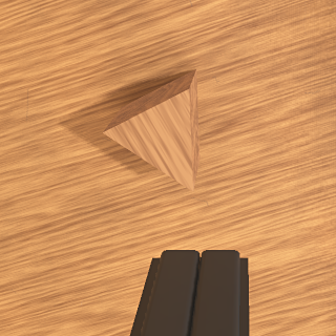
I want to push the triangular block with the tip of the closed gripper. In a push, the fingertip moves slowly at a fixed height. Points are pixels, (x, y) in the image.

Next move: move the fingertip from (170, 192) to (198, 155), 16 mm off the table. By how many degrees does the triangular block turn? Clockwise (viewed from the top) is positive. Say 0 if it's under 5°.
-36
